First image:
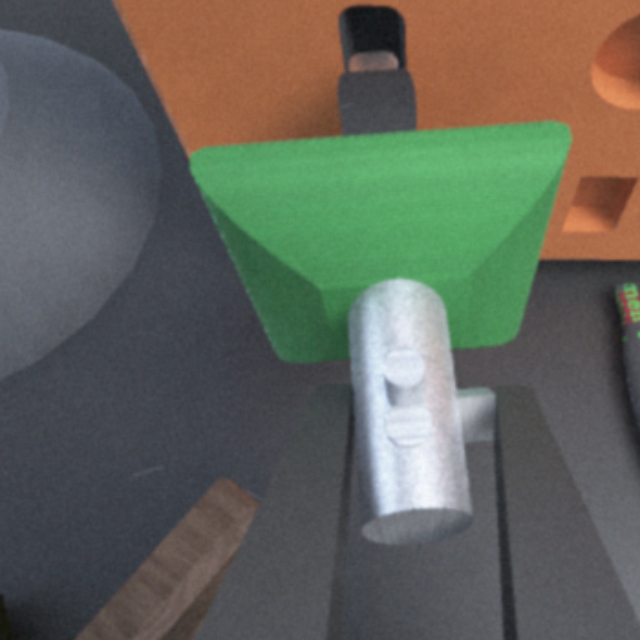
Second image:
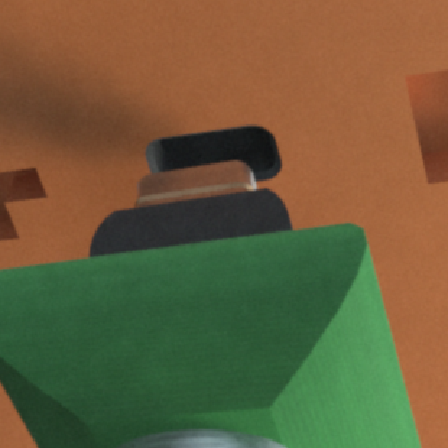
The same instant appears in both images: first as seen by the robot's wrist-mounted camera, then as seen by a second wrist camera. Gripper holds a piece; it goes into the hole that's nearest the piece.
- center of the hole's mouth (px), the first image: (374, 59)
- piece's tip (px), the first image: (375, 94)
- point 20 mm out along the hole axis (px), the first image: (369, 162)
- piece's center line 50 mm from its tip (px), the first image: (404, 387)
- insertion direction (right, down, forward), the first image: [0.01, -0.92, 0.38]
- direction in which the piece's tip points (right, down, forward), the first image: [-0.10, -0.90, 0.41]
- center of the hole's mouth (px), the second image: (212, 159)
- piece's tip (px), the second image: (196, 184)
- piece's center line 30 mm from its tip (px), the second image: (197, 375)
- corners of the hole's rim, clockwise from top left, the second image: (147, 145), (265, 128), (278, 173), (162, 188)
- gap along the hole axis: 5 mm
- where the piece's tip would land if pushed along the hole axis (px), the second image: (199, 162)
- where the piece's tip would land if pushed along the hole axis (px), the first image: (376, 69)
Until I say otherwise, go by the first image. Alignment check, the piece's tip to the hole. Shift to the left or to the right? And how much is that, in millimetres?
0 mm
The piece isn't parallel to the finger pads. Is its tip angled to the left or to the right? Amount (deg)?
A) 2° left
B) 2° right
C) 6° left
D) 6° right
C
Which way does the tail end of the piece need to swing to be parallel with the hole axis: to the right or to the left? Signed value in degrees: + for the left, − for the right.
6
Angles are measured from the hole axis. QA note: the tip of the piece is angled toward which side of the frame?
Left
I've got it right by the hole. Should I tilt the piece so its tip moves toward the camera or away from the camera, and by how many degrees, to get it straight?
Tip toward the camera, 3°
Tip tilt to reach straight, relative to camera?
3° toward the camera.
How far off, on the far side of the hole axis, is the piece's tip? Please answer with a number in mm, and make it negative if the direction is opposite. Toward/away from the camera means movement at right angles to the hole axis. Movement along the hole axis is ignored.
2
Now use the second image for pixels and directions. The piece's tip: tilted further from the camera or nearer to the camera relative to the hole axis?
nearer
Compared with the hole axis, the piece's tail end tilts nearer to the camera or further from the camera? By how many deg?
further, 5°
